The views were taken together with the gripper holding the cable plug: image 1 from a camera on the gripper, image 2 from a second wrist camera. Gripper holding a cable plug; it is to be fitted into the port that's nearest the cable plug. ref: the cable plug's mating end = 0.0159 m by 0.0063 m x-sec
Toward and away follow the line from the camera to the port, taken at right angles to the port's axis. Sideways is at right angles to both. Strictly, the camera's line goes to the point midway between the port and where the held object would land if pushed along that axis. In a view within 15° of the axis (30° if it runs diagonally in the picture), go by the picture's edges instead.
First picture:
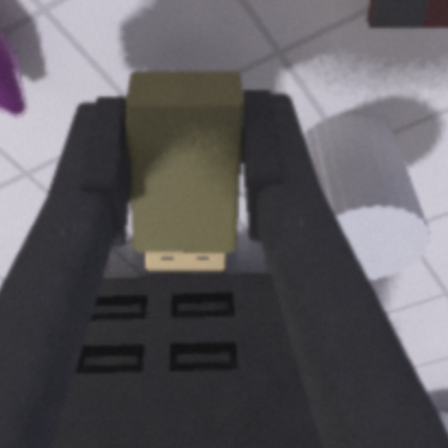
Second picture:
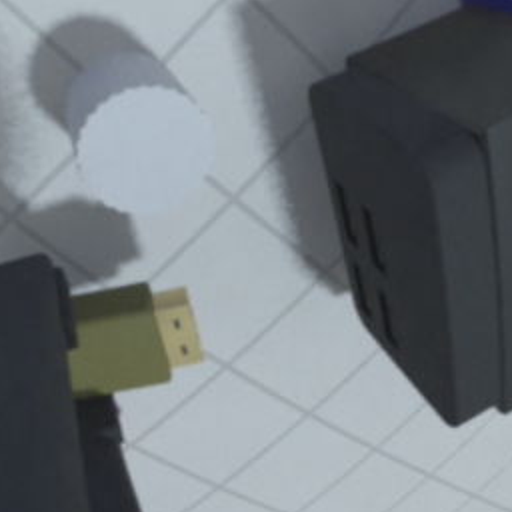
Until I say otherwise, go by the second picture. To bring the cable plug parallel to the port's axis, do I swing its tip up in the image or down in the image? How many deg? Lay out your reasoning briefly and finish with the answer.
Tip at [196, 324]
20 mm back along its center line: [95, 344]
If it were straight, that would be at [98, 356]
The difference has a component of 12.5 px up in the image
At about 4.9 px/mm, that's 12.5 / 4.9 = 2.6 mm
Its back end leans asin(2.6 / 20) = 7° that way, so its tip points down in the image
Answer: 7° up
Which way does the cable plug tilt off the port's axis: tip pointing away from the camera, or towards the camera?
towards
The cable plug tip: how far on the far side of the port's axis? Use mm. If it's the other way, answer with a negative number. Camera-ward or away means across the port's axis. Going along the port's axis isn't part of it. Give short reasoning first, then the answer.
The second picture: tip at [196, 324], port at [374, 241]
The first picture: tip at [185, 257], port at [203, 356]
Let g be the gap along the axis, d the offset away from the second picture's camera, and s the offset downward in the second picture
s ≈ 1.5 mm
In the second picture it looks 37.6 mm out along the axis: 0.96 g + 0.3 d = 37.6
In the first picture it looks 18.0 mm out along the axis: 0.46 g + 0.74 d - 0.5 s = 18.0
Solving: g = 38.8 mm, d = 1.2 mm
Answer: 1.2
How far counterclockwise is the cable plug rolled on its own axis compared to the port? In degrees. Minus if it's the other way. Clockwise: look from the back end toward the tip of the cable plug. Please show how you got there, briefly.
Across its tip, its midline runs from [187, 293] to [203, 352]
Matched to the port, that would run from [187, 293] to [203, 352]
So it's rolled about 0°
Answer: 0
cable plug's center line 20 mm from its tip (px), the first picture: [185, 181]
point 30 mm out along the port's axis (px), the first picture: [196, 283]
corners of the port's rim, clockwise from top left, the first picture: [169, 343], [236, 341], [237, 369], [168, 371]
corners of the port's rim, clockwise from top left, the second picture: [360, 203], [376, 217], [387, 279], [372, 264]
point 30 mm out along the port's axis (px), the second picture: [237, 300]
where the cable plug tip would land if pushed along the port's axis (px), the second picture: [375, 249]
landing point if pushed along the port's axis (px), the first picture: [195, 356]
